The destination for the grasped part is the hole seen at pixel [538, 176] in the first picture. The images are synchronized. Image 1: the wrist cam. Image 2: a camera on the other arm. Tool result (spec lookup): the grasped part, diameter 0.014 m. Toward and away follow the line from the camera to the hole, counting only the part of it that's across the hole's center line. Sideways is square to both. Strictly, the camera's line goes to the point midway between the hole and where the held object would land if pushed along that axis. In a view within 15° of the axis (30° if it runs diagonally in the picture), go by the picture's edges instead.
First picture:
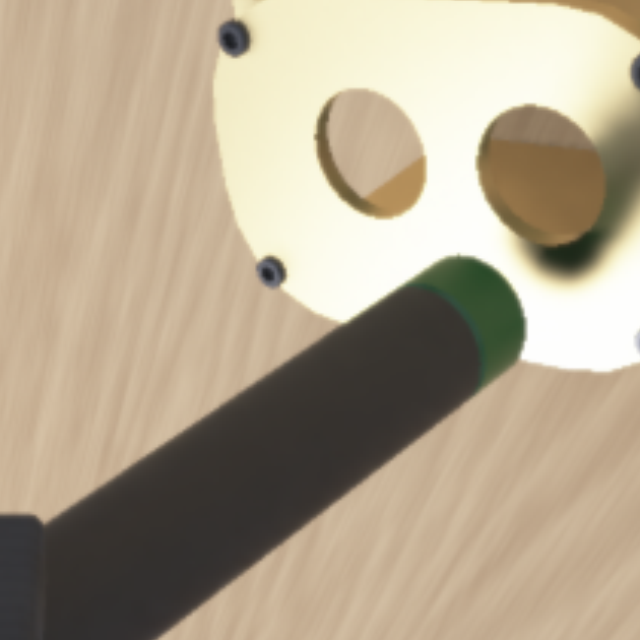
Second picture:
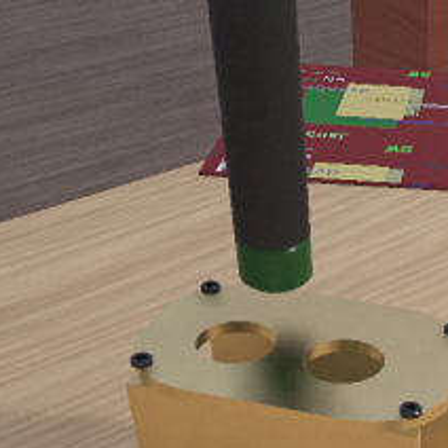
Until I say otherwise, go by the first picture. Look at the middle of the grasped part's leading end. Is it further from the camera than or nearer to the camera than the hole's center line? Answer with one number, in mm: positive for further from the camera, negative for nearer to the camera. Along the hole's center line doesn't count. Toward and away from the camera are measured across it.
11

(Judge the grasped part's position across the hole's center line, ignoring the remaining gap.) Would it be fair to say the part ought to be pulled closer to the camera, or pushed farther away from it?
pulled

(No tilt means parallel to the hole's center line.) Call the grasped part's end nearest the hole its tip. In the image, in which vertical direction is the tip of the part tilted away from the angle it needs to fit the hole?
Down

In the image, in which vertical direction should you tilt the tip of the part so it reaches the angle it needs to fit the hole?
Up

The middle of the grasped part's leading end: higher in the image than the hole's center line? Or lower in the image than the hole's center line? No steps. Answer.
lower

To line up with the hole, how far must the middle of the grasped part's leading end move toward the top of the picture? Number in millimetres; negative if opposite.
7
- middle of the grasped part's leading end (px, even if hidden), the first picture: [476, 312]
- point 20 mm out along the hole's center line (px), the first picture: [433, 259]
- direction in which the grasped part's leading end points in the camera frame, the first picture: [0.66, -0.52, 0.54]
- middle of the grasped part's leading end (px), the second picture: [276, 276]
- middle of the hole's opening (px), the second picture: [236, 341]
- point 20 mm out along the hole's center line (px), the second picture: [224, 244]
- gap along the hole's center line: 8 mm
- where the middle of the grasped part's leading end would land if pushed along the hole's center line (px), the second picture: [279, 313]
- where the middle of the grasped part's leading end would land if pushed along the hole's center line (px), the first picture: [515, 279]
